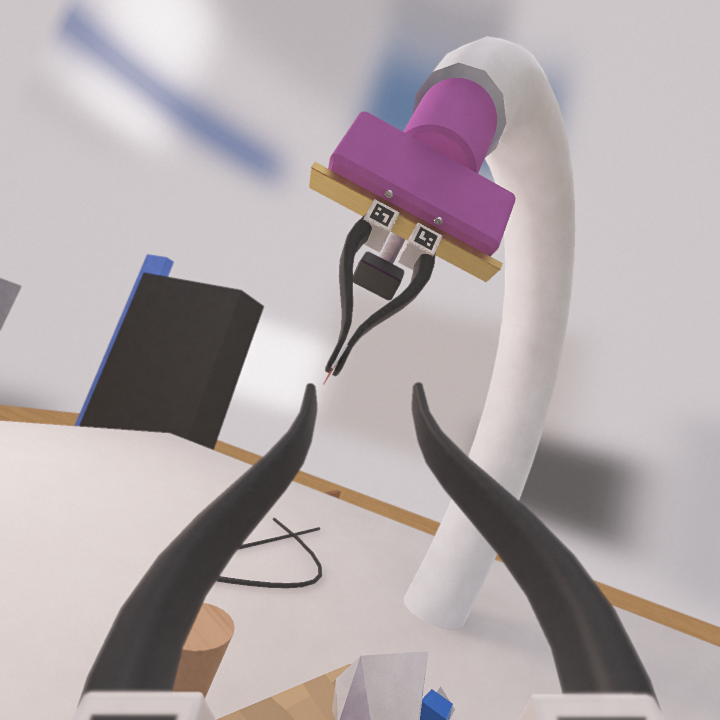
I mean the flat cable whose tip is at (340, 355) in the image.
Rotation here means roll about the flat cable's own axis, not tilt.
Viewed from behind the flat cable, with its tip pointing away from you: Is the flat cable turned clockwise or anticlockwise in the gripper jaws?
anticlockwise

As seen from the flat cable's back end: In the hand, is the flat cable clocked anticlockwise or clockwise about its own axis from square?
anticlockwise

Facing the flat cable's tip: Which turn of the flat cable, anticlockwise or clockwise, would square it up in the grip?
anticlockwise
